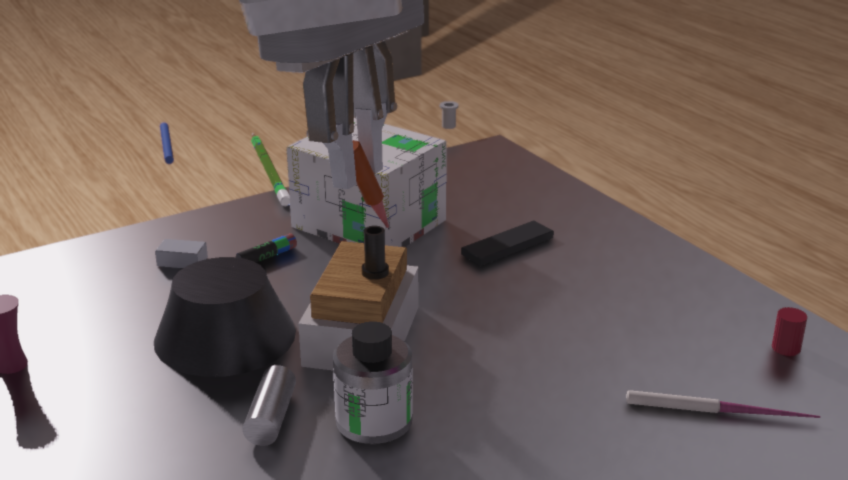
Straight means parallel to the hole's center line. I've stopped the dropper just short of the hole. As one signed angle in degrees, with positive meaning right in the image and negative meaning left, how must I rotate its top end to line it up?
17.2°
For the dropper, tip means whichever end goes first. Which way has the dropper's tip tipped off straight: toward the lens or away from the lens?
Away from the lens, by 18.2°.
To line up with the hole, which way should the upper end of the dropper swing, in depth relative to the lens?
Away from the lens
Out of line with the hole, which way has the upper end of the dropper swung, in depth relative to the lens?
Toward the lens
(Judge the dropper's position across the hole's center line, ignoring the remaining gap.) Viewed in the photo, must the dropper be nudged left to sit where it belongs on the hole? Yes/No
Yes
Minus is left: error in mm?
7.7 mm
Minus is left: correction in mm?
-7.7 mm
